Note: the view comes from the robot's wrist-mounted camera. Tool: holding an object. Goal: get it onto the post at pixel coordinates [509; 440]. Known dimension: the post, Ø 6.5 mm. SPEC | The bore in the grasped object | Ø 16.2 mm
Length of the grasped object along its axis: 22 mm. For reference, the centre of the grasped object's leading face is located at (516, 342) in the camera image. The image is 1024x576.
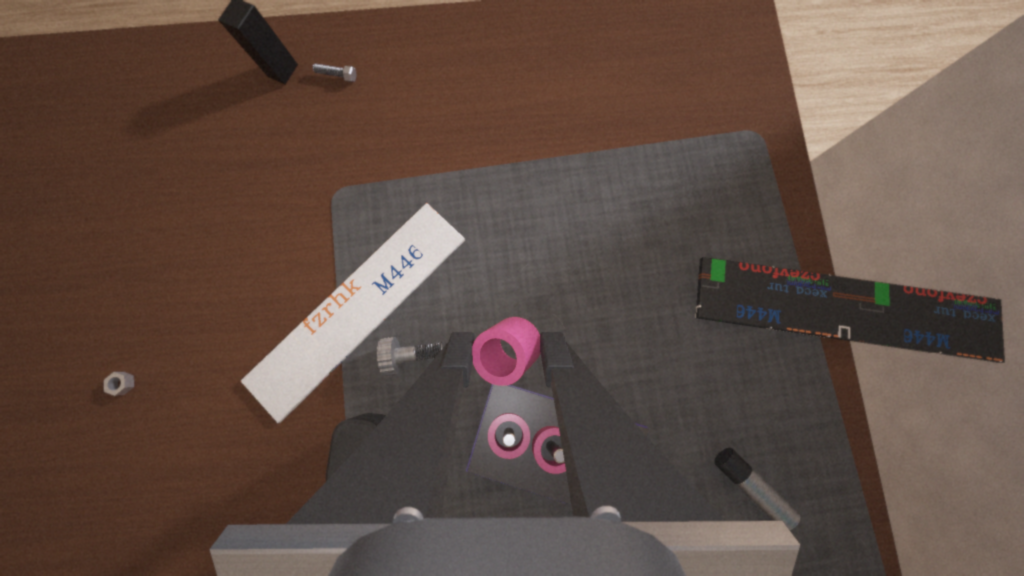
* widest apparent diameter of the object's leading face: 52 px
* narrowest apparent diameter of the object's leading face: 47 px
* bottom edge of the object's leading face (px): (520, 367)
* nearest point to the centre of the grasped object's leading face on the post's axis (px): (509, 447)

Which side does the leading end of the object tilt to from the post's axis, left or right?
right

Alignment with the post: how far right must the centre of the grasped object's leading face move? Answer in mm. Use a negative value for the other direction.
-3.2
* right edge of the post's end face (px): (514, 440)

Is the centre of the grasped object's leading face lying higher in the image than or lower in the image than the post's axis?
higher

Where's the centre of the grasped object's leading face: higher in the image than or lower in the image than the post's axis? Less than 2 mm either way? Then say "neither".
higher

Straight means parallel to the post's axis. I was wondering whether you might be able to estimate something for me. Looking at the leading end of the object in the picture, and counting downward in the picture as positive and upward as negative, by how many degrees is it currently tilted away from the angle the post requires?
-23.3°

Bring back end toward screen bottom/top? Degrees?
Toward screen top, 23.3°
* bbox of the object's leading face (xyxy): [492, 317, 541, 367]
